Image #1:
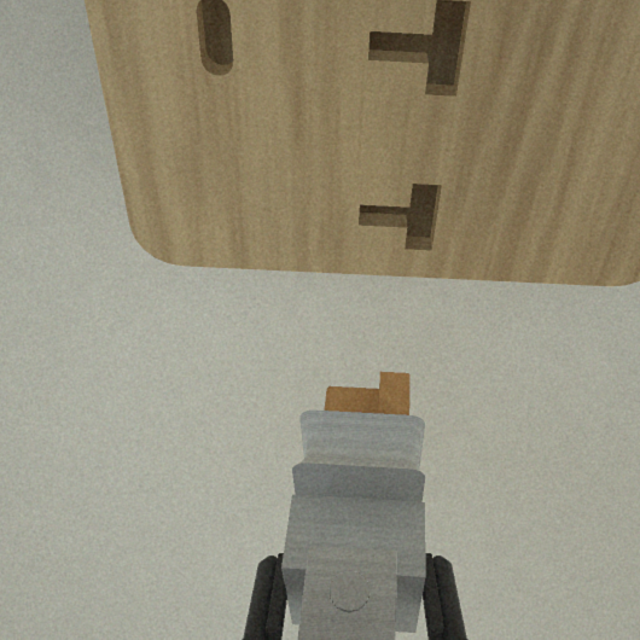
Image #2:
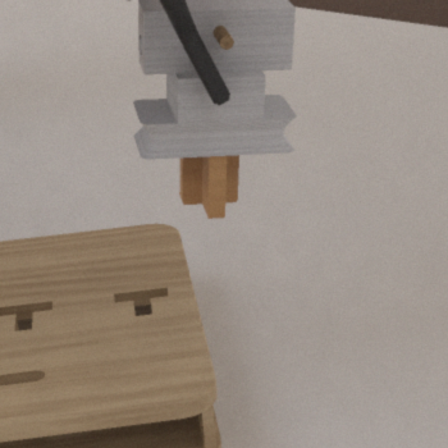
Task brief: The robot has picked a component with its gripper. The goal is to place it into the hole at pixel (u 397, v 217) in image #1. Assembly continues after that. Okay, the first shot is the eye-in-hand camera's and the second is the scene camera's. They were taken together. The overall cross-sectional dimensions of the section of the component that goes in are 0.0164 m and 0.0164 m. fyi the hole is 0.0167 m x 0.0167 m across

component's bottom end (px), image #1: (367, 395)
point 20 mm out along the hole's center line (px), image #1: (401, 274)
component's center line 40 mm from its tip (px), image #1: (354, 592)
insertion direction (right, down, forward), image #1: [0.01, -0.66, 0.75]
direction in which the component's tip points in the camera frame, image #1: [0.07, -0.72, 0.69]
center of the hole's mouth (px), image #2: (142, 302)
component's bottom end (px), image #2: (211, 207)
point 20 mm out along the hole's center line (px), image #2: (135, 243)
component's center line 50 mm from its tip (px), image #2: (215, 34)
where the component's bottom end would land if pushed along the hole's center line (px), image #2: (219, 301)
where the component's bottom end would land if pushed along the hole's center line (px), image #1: (367, 297)

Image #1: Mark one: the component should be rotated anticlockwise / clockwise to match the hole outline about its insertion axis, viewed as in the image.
clockwise

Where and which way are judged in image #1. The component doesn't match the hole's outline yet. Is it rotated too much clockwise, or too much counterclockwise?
It's rotated too much counterclockwise.

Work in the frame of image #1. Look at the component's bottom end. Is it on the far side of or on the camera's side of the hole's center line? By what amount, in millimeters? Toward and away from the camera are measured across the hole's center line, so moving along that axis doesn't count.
far side, 22.4 mm

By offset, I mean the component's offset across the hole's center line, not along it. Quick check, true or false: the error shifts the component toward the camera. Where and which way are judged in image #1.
False

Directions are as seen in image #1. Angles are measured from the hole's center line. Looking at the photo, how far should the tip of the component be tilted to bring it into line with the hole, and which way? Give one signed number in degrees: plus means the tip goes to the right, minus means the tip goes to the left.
-3°

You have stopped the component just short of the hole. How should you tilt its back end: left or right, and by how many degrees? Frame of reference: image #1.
Right, 3°

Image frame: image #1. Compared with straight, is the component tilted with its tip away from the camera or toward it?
It's tilted with its tip toward the camera.

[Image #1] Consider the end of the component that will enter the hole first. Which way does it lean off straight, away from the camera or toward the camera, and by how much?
Toward the camera, 5°

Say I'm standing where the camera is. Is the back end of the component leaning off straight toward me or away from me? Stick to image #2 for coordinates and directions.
Toward

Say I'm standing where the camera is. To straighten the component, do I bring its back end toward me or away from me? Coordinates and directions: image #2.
Away
